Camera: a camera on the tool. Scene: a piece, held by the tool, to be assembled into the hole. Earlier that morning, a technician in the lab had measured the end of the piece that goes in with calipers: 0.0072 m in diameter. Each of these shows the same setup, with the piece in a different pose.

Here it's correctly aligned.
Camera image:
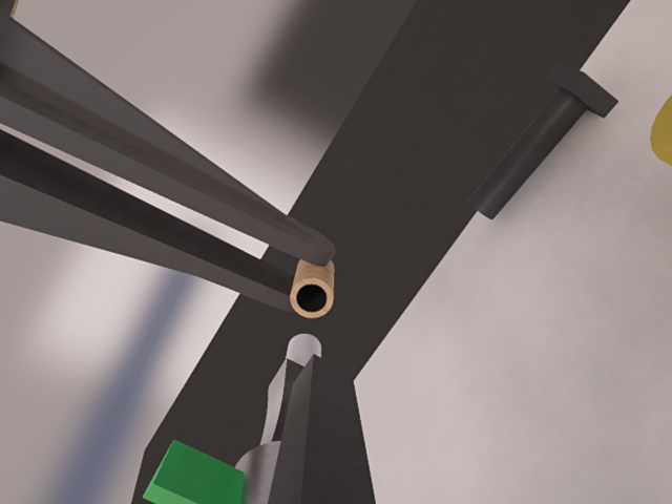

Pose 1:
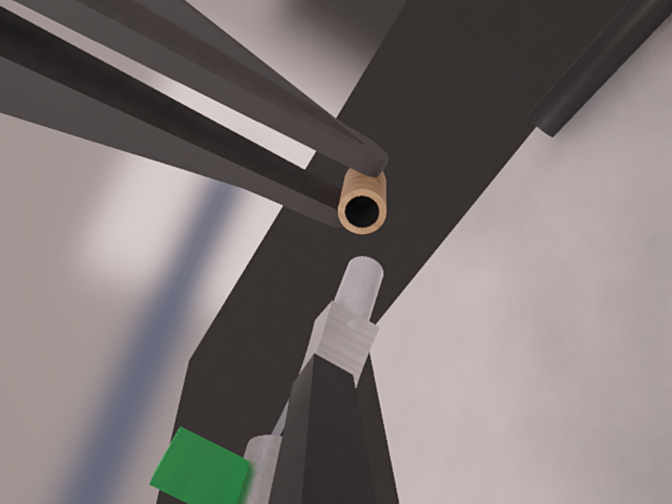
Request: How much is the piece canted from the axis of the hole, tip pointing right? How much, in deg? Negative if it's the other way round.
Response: 11.0
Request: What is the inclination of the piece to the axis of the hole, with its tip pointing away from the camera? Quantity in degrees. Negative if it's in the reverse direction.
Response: -17.7
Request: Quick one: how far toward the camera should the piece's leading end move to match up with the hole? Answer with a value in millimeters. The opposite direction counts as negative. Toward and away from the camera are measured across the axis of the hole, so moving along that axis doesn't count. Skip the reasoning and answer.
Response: 2

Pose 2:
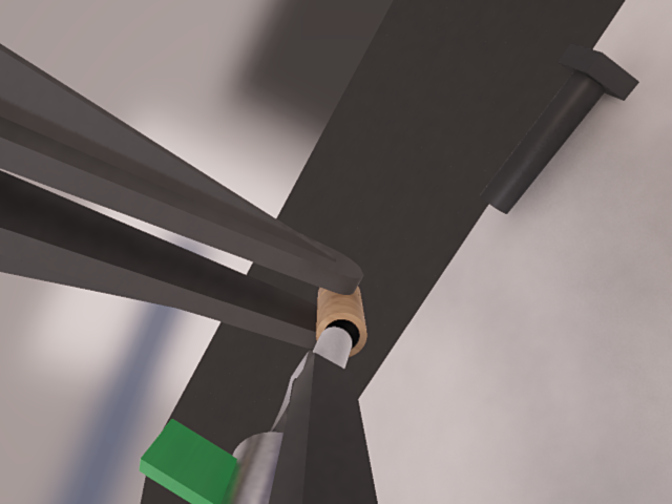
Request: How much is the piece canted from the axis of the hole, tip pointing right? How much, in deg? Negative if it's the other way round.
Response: 11.8
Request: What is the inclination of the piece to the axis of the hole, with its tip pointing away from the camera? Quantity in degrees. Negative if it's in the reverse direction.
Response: 0.8
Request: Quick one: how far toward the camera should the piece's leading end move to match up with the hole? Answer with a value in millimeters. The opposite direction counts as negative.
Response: -2
